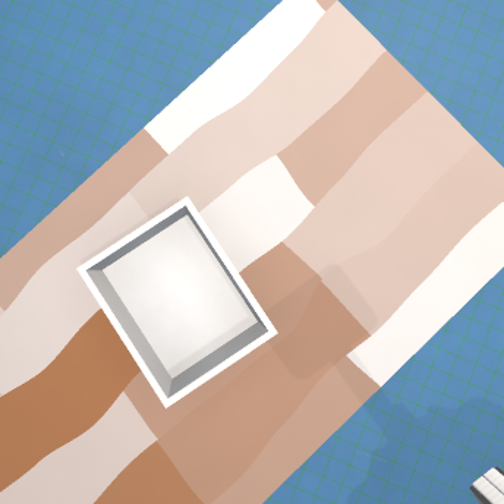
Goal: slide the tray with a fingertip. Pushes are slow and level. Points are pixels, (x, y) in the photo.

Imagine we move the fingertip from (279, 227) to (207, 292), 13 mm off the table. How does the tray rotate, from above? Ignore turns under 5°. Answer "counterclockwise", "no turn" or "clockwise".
clockwise
